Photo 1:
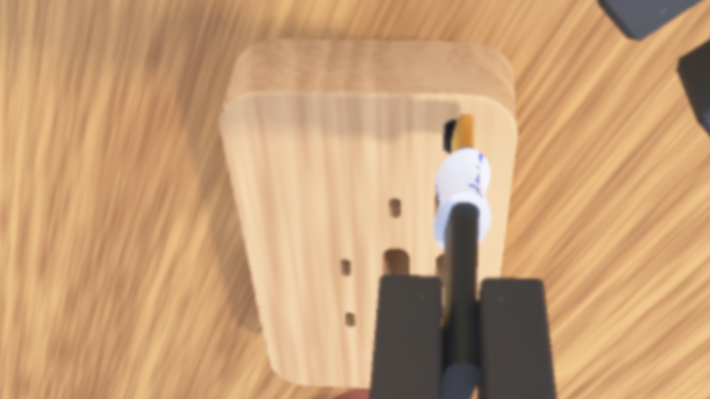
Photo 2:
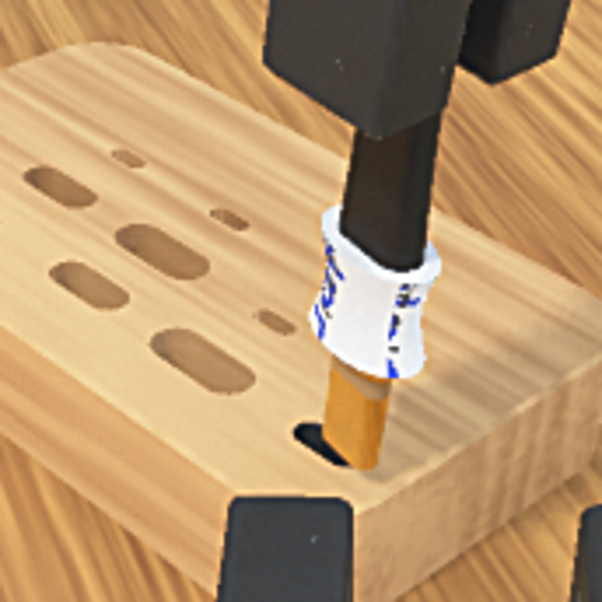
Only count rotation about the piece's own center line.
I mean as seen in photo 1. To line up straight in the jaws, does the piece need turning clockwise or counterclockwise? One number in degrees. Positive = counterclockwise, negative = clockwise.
+10
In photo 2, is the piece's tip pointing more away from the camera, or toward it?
Away
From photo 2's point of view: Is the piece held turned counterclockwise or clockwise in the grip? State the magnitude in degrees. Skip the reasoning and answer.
10° clockwise
